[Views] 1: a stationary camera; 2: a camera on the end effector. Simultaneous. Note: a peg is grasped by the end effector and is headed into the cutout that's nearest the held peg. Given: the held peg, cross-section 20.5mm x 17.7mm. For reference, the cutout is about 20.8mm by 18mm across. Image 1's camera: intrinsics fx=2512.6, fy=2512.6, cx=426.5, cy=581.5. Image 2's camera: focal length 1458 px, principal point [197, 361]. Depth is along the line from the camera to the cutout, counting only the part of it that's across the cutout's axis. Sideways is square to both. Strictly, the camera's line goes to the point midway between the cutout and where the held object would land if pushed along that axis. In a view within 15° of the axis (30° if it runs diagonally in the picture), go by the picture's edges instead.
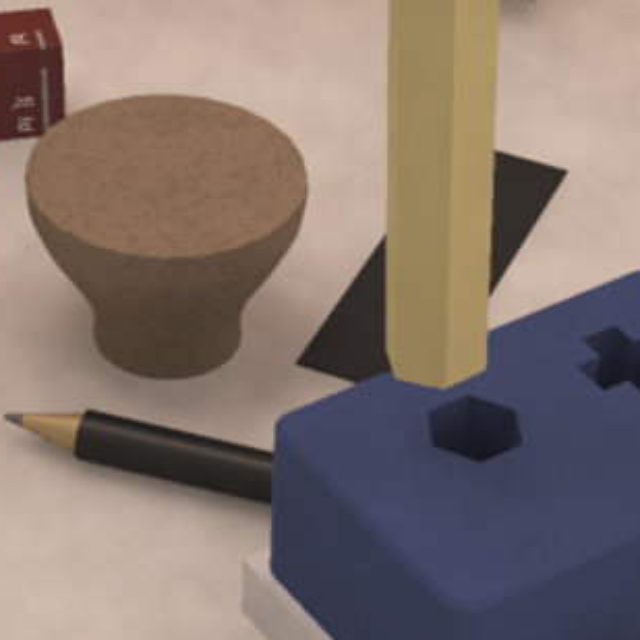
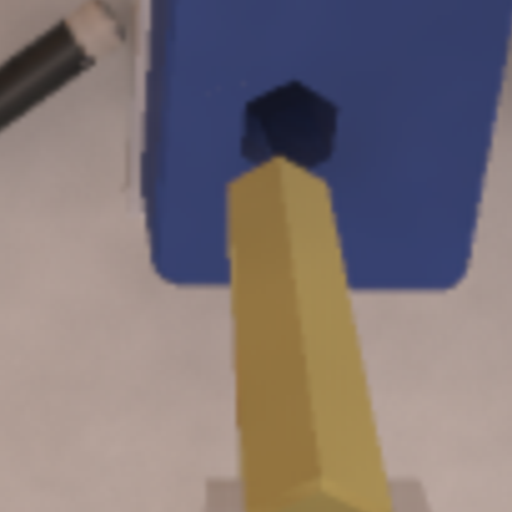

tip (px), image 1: [435, 363]
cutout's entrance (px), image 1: [474, 428]
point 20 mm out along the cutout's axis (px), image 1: [483, 349]
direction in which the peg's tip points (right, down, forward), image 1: [-0.02, 0.77, 0.64]
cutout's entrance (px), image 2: [289, 131]
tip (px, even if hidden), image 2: [276, 206]
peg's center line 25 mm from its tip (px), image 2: [283, 265]
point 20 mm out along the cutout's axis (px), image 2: [305, 171]
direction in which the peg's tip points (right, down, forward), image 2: [0.00, -0.48, 0.88]
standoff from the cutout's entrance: 17.2 mm
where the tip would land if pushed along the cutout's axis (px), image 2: [264, 170]
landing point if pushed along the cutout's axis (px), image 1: [429, 430]
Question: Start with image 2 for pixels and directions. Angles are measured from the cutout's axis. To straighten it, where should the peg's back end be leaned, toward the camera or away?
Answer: It should be leaned away from the camera.
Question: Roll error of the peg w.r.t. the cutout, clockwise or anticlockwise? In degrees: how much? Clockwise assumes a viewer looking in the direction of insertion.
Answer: 4.4° anticlockwise
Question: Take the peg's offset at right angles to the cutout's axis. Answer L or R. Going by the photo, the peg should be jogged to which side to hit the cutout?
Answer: R
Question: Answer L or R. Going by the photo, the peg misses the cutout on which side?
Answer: L
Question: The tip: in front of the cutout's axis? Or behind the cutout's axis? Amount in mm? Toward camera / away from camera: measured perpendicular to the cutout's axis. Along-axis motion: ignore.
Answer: 5.7 mm behind
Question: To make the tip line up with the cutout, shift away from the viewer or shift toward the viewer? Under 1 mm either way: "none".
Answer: toward
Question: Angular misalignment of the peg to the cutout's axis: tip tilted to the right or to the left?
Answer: right
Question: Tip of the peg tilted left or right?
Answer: Right
